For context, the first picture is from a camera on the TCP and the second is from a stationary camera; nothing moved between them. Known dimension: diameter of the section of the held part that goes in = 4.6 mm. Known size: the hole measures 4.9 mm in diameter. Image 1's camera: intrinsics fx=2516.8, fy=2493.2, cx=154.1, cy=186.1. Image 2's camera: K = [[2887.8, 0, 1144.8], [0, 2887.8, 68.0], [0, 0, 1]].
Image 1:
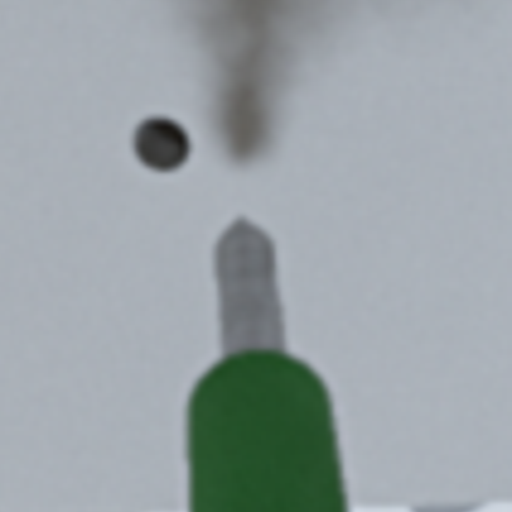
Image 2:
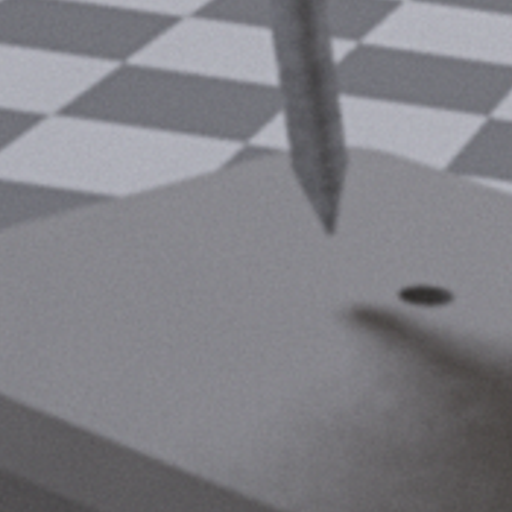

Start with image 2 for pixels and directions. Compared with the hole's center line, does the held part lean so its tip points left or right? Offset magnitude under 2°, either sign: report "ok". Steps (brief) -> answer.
Tip at (330, 233)
10 mm back along its center line: (315, 132)
If it were straight, that would be at (338, 122)
The difference has a component of 21.6 px left
At about 12.36 px/mm, that's 21.6 / 12.36 = 1.7 mm
Its back end leans asin(1.7 / 10) = 10° that way, so its tip points right
=> right
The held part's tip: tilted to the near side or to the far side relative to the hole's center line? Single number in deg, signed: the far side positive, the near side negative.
12
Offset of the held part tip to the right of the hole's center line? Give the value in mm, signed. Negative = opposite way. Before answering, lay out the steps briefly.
Tip at (330, 233), hole at (426, 296)
Gap along the axis ≈ 6.3 mm
Pushed straight in, it lands at (324, 301)
Its miss has a component of 100.6 px left
Scale that way ≈ 11.92 px/mm
Offset = 100.6 / 11.92 = 8.4 mm
=> -8.4
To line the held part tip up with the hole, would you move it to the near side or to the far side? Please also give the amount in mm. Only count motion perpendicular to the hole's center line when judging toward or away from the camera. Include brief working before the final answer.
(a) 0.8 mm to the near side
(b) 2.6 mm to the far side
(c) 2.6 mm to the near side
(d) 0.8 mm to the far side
Image 2: tip at (330, 233), hole at (426, 296)
Image 1: tip at (241, 220), hole at (161, 144)
Let g be the gap along the axis, d the offset away from image 2's camera, and s the offset to the right in image 2
s ≈ -8.4 mm
In image 2 it looks 4.8 mm out along the axis: 0.93 g + 0.37 d + 0.01 s = 4.8
In image 1 it looks 1.2 mm out along the axis: 0.44 g + 0.89 d - 0.09 s = 1.2
Solving: g = 6.3 mm, d = -2.6 mm
=> b
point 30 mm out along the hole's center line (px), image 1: (51, 295)
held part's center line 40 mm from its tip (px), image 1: (262, 442)
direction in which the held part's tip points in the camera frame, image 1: [0.00, -0.34, 0.94]
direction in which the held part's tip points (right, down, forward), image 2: [-0.02, 0.87, 0.49]
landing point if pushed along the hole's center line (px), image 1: (259, 190)
